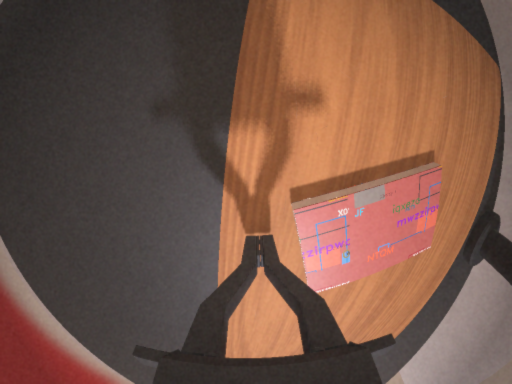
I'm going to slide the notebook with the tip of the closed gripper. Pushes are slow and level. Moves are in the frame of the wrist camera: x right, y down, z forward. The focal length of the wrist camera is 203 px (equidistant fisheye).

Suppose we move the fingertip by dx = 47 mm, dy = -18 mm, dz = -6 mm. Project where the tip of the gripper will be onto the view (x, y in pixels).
(325, 217)

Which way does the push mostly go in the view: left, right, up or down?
right

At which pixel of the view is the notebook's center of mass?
(378, 230)

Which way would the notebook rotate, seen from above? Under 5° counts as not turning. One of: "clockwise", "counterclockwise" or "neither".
clockwise

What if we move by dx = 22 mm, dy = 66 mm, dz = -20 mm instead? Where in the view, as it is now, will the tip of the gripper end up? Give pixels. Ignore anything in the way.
(288, 330)
